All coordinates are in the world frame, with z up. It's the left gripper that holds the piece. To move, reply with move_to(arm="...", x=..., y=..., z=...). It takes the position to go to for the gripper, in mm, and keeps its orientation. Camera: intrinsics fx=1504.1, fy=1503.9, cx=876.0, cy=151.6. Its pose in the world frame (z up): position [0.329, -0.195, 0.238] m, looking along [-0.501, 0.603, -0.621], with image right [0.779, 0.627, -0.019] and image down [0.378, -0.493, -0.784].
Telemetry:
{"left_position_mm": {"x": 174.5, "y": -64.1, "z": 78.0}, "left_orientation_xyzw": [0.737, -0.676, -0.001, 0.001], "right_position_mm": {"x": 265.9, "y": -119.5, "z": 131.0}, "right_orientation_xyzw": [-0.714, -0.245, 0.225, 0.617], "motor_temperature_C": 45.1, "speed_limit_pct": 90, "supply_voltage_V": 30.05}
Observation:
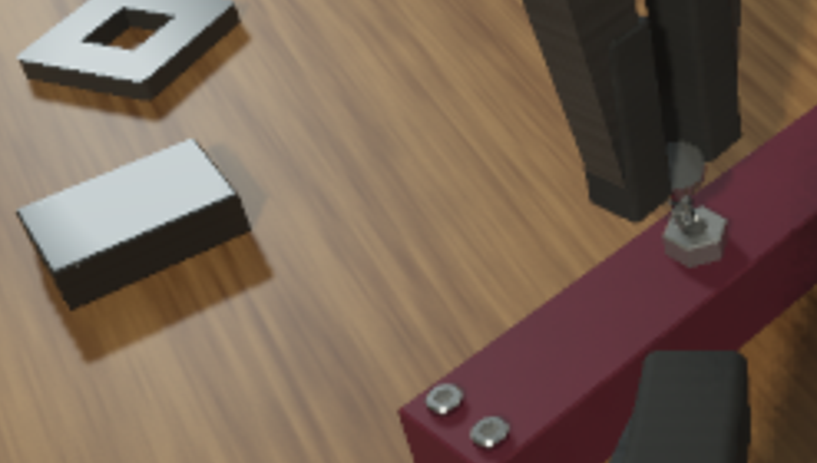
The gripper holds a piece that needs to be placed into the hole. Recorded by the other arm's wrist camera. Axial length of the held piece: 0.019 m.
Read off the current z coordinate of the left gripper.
78.0
